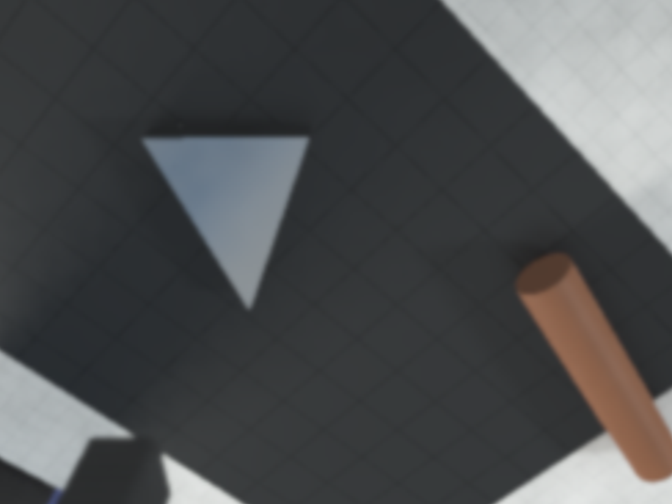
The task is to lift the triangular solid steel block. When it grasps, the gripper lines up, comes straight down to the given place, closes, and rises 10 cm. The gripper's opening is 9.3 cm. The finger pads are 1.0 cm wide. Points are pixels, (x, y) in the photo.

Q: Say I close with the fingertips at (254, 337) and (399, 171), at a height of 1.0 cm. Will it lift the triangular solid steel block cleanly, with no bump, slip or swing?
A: No.
